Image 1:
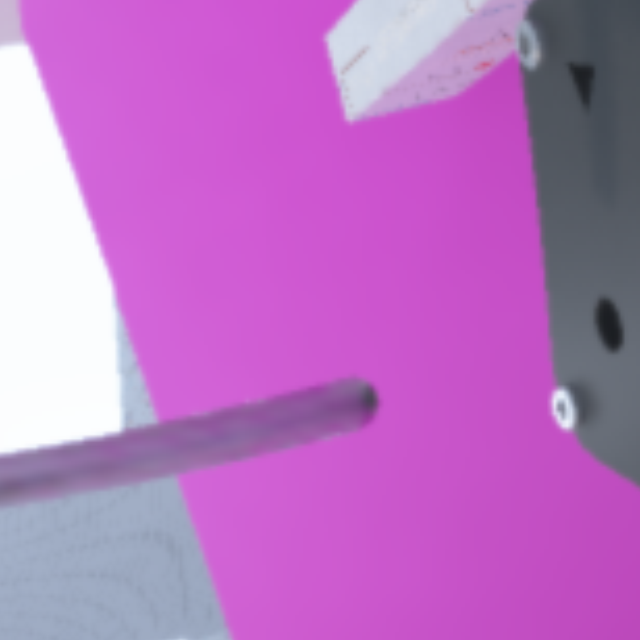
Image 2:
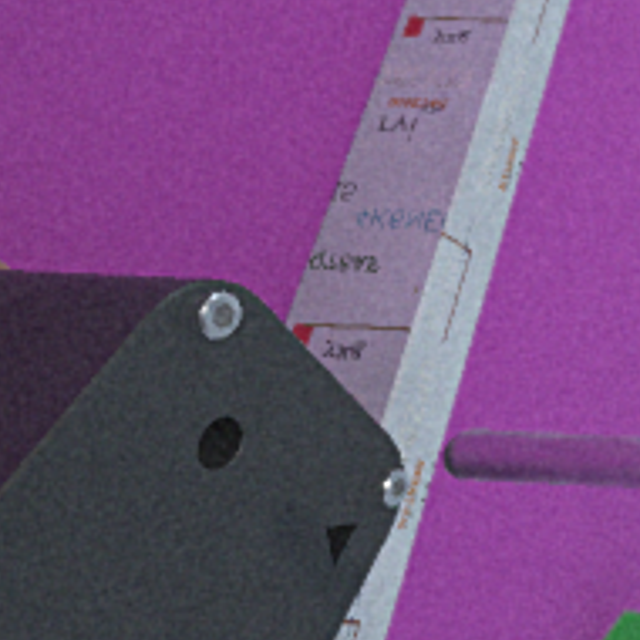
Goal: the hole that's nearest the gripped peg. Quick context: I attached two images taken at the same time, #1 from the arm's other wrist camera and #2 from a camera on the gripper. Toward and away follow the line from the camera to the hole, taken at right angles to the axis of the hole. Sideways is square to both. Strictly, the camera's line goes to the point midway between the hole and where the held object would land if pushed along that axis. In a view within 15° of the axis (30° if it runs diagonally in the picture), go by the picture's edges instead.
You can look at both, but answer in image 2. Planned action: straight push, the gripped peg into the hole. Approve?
Yes. It's lined up and straight, so guide it straight in.
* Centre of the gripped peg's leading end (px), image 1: [377, 397]
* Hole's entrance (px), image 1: [608, 325]
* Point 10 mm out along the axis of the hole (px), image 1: [519, 355]
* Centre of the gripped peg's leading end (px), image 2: [447, 453]
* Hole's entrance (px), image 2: [221, 443]
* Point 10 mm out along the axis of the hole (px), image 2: [312, 447]
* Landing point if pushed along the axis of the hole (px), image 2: [222, 443]
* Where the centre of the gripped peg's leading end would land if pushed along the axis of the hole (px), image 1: [608, 325]
